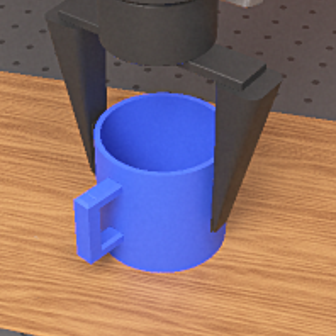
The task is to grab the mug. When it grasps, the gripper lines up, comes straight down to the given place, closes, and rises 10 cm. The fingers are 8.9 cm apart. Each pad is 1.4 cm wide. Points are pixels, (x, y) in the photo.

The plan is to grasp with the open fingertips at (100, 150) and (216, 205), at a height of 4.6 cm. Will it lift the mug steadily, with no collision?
Yes.
